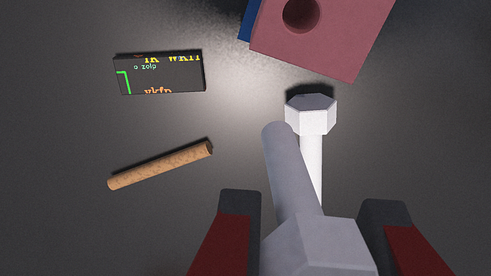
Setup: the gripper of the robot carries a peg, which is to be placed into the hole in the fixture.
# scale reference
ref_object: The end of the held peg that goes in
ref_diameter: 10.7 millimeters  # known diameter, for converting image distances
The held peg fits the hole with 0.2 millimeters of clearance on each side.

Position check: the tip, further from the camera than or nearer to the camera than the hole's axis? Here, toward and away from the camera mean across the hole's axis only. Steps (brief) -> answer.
Tip at (277, 135), hole at (301, 15)
Gap along the axis ≈ 8.3 mm
Pushed straight in, it lands at (276, 123)
Its miss has a component of 100.4 px further from the camera
Scale that way ≈ 2.99 px/mm
Offset = 100.4 / 2.99 = 33.6 mm
Answer: Further
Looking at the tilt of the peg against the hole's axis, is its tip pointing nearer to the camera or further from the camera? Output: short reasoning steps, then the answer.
If it were straight, the peg would be seen about 29° from end-on
It's seen about 31° from end-on
Its tail end leans 31 - 29 = 2° further from the camera, so its tip points nearer to the camera
Answer: Nearer
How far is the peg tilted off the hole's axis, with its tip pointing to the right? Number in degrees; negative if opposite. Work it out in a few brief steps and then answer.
Tip at (277, 135)
50 mm back along its center line: (311, 258)
If it were straight, that would be at (285, 255)
The difference has a component of 24.5 px to the right
At about 5.04 px/mm, that's 24.5 / 5.04 = 4.9 mm
Its tail end leans asin(4.9 / 50) = 6° that way, so its tip points to the left
Answer: -6
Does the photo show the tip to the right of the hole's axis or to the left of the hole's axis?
Left
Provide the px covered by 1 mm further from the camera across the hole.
3.5
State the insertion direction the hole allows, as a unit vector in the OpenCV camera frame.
[0.05, -0.48, 0.87]
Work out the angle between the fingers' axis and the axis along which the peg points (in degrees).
10
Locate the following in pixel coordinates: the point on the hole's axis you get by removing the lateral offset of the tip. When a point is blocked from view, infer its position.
(304, 20)
